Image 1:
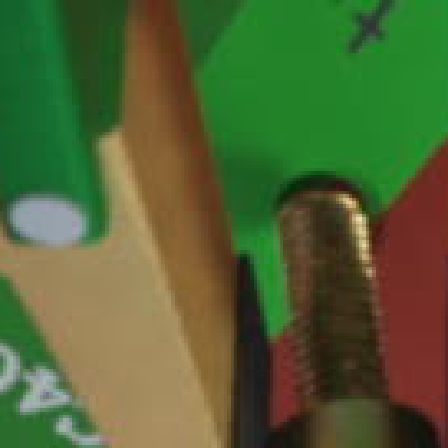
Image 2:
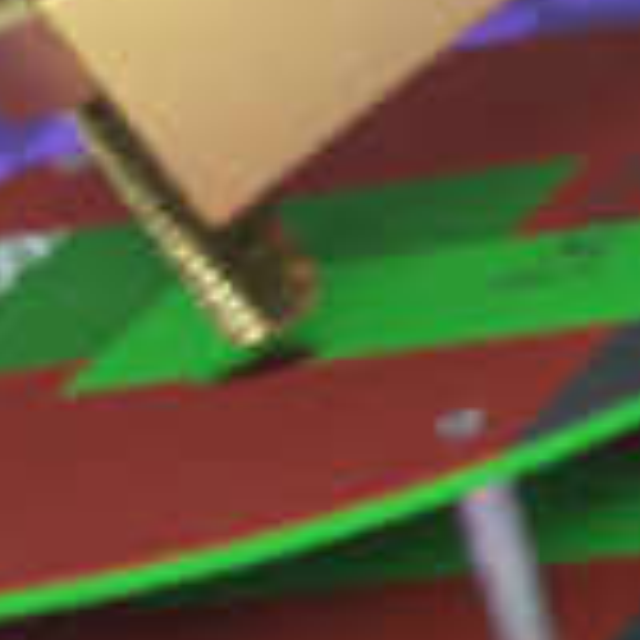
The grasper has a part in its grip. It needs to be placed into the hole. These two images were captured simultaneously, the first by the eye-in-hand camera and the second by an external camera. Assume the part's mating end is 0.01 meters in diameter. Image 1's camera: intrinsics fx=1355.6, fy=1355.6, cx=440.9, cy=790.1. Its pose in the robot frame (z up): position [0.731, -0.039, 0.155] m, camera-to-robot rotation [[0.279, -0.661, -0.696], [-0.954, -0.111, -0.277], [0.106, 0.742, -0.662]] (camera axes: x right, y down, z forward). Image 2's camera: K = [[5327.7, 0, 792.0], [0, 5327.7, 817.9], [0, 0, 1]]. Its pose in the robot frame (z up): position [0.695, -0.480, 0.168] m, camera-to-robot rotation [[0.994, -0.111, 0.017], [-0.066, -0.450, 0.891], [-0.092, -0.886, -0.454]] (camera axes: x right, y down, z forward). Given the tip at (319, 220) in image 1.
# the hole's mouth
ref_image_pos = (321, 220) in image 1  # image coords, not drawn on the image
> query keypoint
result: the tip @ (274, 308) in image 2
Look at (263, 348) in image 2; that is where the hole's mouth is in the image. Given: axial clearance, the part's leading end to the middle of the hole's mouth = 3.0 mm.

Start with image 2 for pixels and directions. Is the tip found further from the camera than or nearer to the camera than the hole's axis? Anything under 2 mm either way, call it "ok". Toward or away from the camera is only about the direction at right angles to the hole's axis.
ok
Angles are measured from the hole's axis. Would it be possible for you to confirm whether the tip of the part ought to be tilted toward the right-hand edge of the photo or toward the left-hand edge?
It ought to be tilted toward the left-hand edge.
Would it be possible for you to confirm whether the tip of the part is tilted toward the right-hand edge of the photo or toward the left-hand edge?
It is tilted toward the right-hand edge.
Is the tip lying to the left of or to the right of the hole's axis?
right
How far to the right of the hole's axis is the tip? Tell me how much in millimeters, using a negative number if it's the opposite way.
1.9
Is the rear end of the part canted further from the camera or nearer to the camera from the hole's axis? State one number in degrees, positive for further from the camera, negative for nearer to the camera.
-11
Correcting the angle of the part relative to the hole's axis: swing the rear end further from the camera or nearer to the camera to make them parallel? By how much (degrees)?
11 deg further
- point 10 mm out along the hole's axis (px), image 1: (317, 274)
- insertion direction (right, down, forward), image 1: [0.00, -0.83, 0.56]
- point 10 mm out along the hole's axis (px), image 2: (229, 238)
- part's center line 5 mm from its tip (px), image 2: (243, 263)
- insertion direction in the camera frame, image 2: [0.25, 0.89, 0.39]
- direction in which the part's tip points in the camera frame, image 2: [0.47, 0.68, 0.56]
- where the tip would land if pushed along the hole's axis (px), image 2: (284, 341)
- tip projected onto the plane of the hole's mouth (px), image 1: (320, 204)
